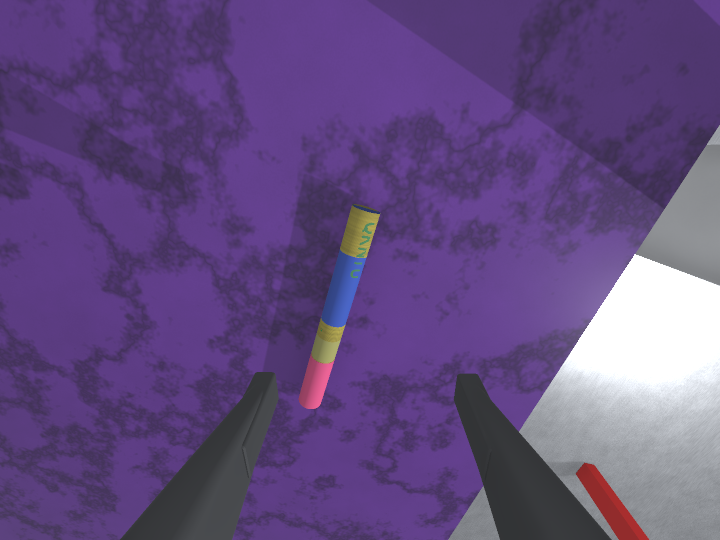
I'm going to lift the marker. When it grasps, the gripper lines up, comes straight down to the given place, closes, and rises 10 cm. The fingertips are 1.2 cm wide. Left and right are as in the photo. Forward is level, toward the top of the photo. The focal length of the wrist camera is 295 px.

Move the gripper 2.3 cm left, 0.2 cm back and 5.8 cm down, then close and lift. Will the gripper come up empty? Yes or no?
Yes

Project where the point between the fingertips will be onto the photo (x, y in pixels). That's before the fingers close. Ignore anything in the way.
(327, 319)

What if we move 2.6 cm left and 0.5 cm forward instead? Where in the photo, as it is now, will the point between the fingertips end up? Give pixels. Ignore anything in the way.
(304, 376)

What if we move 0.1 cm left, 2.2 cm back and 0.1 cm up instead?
(363, 425)

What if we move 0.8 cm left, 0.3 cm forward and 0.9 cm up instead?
(346, 397)

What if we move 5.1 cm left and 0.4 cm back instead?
(248, 392)

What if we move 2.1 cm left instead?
(315, 385)

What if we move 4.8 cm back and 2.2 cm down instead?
(365, 425)
